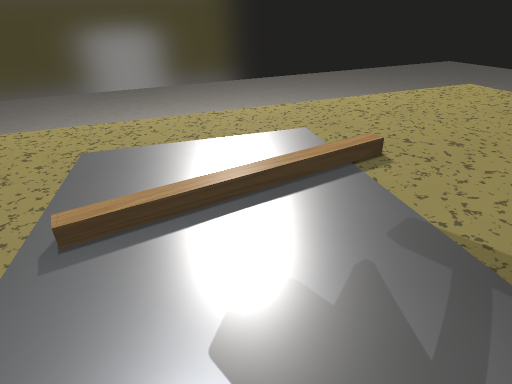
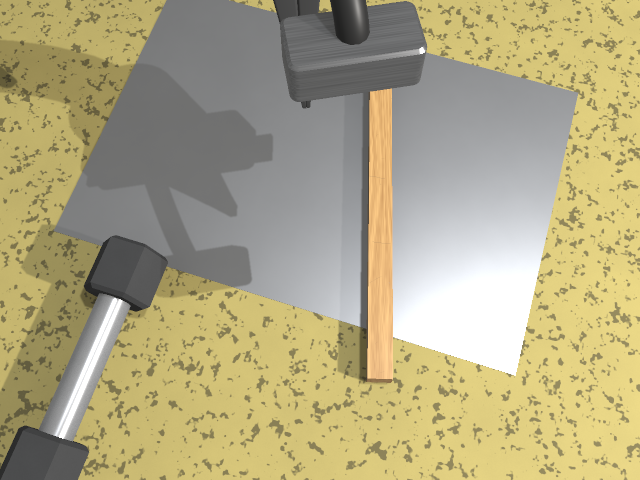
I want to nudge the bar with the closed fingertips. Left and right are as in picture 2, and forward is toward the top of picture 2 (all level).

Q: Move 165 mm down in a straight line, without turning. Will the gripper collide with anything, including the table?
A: Yes
